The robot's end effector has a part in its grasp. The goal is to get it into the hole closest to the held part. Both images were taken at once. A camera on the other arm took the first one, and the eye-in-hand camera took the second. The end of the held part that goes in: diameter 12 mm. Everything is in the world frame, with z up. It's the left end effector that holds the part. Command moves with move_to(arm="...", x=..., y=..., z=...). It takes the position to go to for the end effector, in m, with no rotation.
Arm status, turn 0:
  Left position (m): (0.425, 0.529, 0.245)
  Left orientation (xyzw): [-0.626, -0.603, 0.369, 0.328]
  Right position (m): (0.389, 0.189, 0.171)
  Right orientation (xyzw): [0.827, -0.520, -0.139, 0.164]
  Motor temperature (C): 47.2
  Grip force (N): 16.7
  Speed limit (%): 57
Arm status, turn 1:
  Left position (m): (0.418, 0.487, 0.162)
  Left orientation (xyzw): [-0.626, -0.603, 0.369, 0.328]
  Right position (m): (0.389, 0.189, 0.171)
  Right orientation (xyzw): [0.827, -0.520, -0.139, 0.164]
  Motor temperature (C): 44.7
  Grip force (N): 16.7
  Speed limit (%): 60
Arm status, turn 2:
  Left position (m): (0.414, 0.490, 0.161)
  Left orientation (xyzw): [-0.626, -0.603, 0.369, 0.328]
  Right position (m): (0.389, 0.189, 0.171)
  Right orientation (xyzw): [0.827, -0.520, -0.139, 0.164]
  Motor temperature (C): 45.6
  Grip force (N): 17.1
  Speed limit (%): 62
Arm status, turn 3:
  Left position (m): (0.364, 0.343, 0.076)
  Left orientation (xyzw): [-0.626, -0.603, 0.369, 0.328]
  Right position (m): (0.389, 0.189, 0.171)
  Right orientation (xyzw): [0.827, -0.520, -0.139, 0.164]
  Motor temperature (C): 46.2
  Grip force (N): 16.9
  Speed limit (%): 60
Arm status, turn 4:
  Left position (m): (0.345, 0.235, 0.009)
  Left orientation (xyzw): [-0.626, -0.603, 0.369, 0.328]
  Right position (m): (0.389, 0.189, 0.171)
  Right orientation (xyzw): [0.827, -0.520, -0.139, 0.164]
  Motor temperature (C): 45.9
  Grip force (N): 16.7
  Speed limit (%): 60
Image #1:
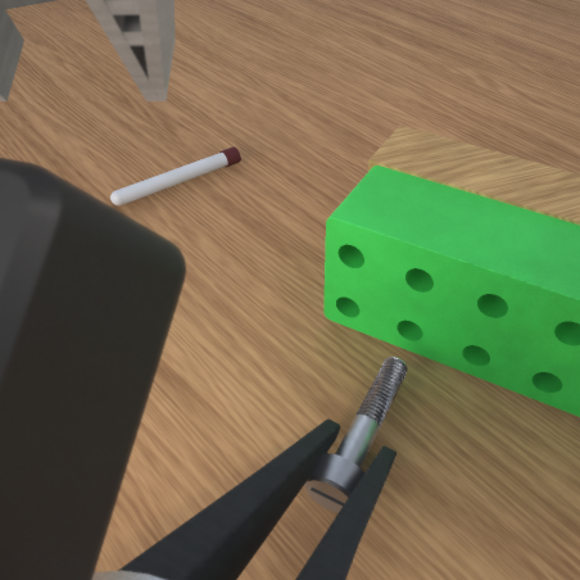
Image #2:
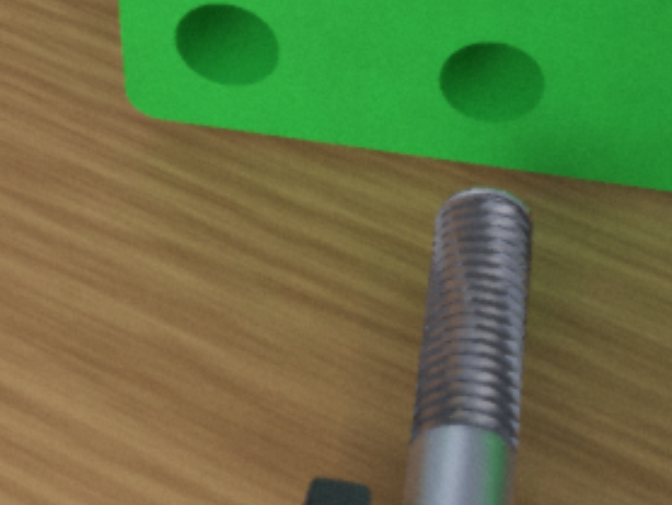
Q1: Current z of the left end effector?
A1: 0.009 m
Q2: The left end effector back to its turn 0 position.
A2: move_to(arm="left", x=0.425, y=0.529, z=0.245)
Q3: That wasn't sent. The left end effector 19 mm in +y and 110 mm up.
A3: move_to(arm="left", x=0.345, y=0.254, z=0.119)
